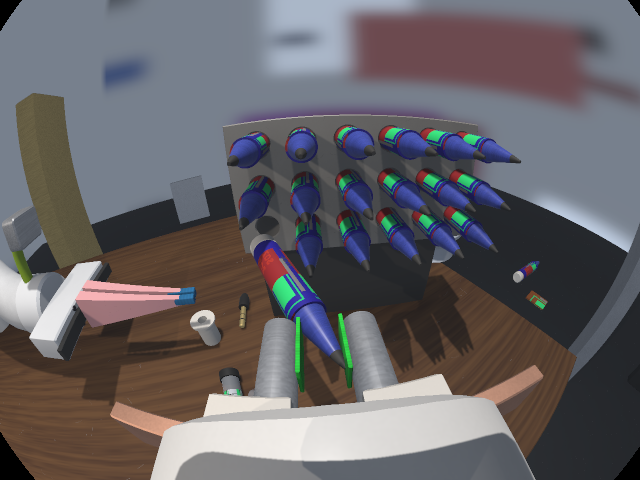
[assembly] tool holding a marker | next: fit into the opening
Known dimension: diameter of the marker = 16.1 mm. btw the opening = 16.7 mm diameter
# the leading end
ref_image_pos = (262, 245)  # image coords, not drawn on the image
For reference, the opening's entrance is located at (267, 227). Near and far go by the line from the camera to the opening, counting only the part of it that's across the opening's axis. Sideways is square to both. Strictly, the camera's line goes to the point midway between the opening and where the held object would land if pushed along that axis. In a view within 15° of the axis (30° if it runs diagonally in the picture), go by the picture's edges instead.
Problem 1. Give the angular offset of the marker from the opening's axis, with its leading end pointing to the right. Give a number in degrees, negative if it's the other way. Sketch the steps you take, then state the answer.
Leading end at (262, 245)
50 mm back along its center line: (294, 296)
If it were straight, that would be at (247, 304)
The difference has a component of 44.0 px to the right
At about 2.29 px/mm, that's 44.0 / 2.29 = 19.2 mm
Its rear end leans asin(19.2 / 50) = 23° that way, so its leading end points to the left
Final answer: -23
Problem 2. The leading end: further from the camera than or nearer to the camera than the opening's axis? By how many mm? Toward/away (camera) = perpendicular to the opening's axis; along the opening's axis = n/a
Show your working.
Leading end at (262, 245), opening at (267, 227)
Gap along the axis ≈ 25.1 mm
Pushed straight in, it lands at (267, 226)
Its miss has a component of 0.2 px nearer to the camera
Scale that way ≈ 1.27 px/mm
Offset = 0.2 / 1.27 = 0.2 mm
Final answer: 0.2 mm nearer
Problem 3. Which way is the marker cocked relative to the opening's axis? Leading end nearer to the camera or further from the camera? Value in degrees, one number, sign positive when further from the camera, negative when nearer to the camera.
10
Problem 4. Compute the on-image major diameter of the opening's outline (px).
24
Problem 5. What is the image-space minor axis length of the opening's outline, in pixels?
21
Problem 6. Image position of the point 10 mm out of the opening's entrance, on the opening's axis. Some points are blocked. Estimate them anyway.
(265, 234)
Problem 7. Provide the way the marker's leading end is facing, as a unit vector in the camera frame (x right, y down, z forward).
[-0.49, -0.40, 0.78]
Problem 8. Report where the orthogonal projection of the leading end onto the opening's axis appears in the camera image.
(262, 245)
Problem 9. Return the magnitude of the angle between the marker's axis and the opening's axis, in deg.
25
